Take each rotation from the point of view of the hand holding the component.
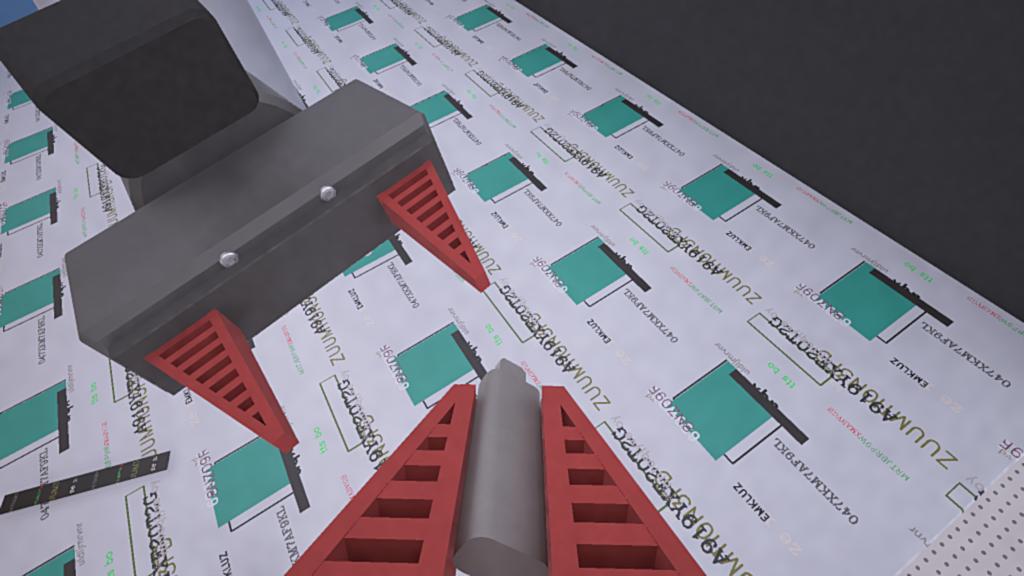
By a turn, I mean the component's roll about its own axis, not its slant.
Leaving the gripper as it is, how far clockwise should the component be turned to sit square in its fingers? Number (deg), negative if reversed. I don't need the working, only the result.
-32
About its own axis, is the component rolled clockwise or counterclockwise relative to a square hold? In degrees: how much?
clockwise, 32 degrees
